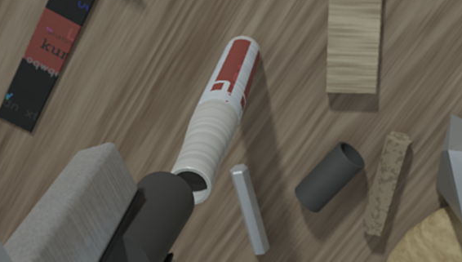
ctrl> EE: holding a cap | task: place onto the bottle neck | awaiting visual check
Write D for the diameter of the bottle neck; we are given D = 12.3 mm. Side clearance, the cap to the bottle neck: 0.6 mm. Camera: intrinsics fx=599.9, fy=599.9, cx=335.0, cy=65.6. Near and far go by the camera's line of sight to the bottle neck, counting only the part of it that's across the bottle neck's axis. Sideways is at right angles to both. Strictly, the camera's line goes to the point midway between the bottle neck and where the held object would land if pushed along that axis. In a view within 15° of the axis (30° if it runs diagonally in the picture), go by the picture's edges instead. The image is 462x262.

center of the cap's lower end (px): (164, 199)
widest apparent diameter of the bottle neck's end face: 45 px
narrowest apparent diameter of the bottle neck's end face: 37 px
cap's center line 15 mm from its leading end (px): (143, 228)
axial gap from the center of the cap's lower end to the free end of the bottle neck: 9.0 mm
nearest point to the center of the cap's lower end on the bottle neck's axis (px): (181, 205)
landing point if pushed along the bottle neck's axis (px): (173, 180)

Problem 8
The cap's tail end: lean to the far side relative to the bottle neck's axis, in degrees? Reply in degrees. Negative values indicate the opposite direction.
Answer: -5.4

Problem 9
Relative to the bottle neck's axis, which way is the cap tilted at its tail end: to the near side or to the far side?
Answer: near side

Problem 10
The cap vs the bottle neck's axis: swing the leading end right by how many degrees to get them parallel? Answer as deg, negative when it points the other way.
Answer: -6.4

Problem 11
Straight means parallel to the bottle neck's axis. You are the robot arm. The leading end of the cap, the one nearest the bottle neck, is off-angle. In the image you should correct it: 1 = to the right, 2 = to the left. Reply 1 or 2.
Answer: 2
